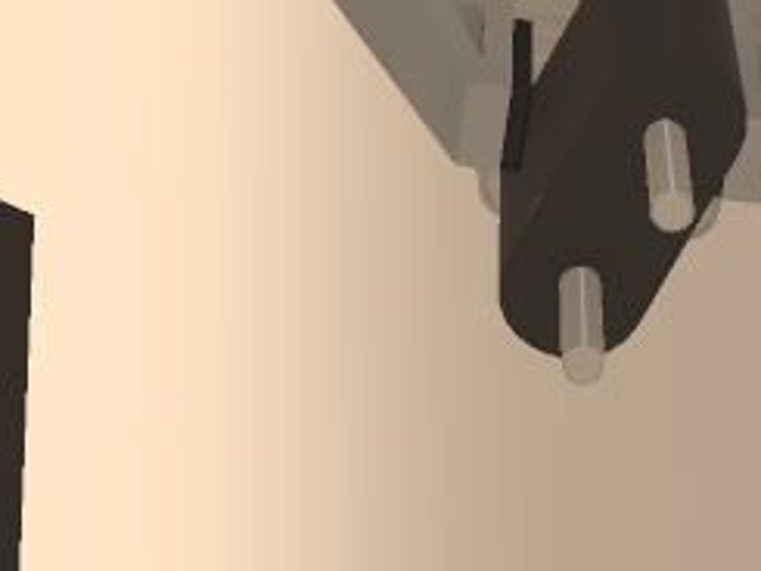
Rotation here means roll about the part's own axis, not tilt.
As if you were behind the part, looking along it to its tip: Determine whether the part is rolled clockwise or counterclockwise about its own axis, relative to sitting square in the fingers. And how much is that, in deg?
20 degrees counterclockwise
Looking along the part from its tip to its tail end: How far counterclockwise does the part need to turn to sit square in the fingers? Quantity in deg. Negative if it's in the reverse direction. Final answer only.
20
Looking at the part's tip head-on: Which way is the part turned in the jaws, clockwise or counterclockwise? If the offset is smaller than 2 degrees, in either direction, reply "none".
Clockwise
